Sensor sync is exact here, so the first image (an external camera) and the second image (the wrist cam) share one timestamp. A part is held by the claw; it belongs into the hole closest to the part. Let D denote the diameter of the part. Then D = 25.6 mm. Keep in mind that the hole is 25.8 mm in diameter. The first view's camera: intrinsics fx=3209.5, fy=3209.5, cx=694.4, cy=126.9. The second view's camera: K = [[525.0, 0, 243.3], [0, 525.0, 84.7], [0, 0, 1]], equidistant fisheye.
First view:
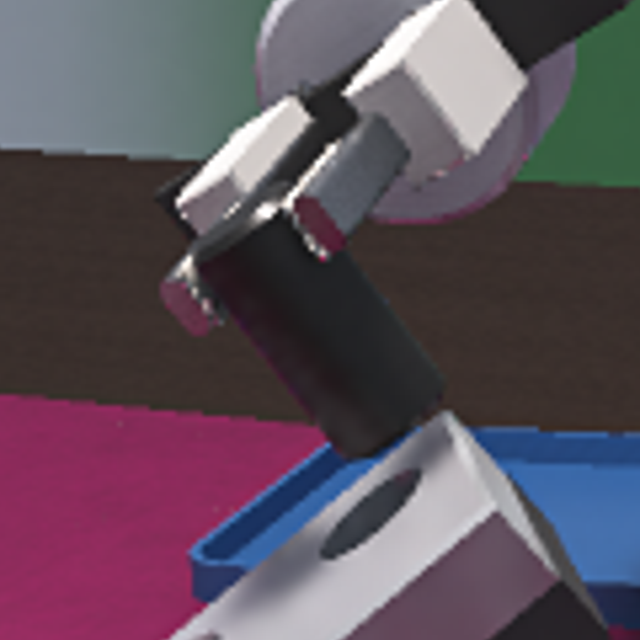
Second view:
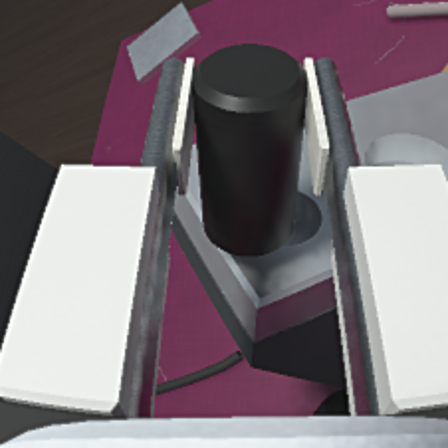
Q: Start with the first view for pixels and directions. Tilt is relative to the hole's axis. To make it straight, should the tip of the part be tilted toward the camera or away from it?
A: The tip should be tilted 2° away from the camera.

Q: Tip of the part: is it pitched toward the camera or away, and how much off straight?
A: Toward, 2°

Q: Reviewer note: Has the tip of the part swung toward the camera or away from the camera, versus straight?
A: The tip has swung 2° toward the camera.

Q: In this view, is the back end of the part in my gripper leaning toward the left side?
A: No

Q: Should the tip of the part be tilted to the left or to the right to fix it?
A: The tip should be tilted to the right.

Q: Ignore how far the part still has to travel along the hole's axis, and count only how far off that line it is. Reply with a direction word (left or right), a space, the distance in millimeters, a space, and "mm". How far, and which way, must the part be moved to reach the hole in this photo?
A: left 15 mm

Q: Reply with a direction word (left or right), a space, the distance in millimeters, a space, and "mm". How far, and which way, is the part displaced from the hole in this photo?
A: right 15 mm

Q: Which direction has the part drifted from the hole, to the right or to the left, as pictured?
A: It has drifted to the right.

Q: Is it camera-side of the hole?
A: No.
